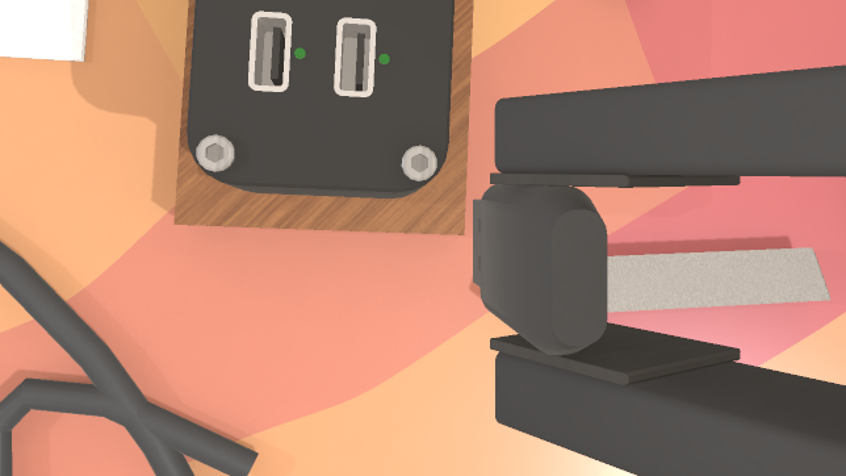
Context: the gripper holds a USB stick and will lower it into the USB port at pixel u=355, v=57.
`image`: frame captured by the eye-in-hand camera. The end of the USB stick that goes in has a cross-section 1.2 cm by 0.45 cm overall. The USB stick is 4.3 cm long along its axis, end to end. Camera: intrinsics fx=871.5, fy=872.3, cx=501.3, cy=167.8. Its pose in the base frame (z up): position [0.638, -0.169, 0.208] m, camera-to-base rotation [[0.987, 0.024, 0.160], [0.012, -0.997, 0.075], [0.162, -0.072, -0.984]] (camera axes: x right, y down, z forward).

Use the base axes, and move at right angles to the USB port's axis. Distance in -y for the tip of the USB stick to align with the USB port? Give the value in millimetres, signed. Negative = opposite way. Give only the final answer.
-33.3
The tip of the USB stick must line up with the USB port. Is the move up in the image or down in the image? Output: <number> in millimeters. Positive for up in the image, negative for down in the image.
33.6
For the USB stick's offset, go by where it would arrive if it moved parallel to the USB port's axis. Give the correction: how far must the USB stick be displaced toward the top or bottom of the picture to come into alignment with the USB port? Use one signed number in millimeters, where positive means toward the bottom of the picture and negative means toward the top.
-33.6 mm
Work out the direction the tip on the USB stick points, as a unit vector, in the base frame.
[-0.06, 0.07, -1.00]
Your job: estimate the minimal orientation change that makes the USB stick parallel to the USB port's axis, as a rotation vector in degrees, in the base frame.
[-4, -4, 0]
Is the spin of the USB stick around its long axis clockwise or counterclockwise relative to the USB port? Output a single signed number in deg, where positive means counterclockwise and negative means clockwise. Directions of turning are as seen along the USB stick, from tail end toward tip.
3
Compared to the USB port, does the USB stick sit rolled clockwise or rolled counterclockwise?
counterclockwise
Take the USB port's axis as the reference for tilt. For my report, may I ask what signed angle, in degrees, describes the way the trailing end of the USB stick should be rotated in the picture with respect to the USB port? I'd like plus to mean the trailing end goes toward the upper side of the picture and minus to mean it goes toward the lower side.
+4°
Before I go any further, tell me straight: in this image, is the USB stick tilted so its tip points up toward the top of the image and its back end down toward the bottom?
Yes
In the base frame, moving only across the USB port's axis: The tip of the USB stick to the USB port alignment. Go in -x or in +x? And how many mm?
-x, 19.7 mm
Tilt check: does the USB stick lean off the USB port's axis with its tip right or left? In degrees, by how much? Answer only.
left, 4°
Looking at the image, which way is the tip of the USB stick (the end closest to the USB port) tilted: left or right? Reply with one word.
left
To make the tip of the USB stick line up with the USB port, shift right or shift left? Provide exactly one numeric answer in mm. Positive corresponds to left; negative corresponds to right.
19.3
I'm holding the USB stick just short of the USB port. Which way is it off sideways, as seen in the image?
Right.
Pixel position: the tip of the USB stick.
(487, 240)
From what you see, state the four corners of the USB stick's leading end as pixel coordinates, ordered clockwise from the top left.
(472, 199), (503, 198), (503, 282), (472, 283)
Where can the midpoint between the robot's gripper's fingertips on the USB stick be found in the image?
(547, 255)
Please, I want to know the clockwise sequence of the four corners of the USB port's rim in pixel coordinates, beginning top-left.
(342, 22), (370, 25), (367, 91), (339, 90)
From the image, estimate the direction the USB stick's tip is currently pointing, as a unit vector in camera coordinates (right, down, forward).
[-0.22, 0.00, 0.97]
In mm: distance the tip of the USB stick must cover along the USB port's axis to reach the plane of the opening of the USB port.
Can't tell exactly from nearly end-on: roughly 23 to 41 mm. A look from the side would settle it.
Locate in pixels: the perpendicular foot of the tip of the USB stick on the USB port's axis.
(354, 4)
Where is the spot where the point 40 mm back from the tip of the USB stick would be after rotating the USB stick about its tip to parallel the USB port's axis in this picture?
(547, 244)
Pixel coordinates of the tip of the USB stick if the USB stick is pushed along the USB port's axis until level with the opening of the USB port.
(457, 238)
